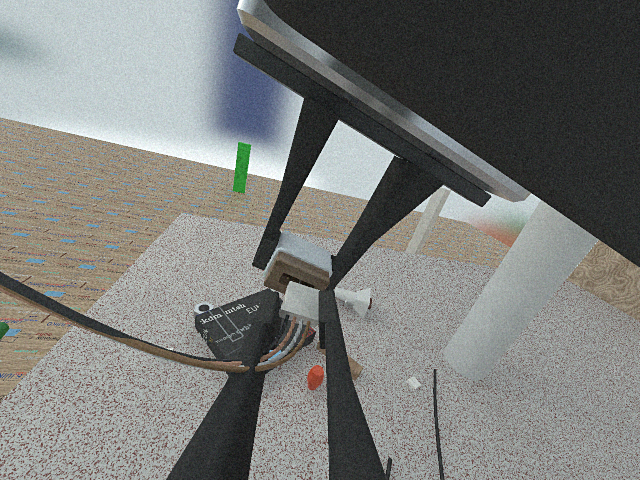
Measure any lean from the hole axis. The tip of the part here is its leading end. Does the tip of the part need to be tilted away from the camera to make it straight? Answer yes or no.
yes
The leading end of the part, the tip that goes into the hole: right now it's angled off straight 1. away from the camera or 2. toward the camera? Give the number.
2
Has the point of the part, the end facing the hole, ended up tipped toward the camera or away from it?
Toward the camera
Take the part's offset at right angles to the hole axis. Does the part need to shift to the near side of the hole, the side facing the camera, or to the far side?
near
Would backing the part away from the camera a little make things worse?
Yes
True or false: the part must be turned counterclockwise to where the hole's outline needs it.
False
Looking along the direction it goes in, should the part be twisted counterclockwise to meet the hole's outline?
No.
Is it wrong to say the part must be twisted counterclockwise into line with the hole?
Yes
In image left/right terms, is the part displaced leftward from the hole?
No
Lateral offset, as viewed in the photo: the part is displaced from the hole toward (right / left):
Right
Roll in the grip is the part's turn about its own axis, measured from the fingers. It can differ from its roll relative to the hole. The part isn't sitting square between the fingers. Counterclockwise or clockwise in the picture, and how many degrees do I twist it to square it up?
Counterclockwise, 22°
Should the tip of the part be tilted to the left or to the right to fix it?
The tip should be tilted to the left.
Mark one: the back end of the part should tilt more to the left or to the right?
right
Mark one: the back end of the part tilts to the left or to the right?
left
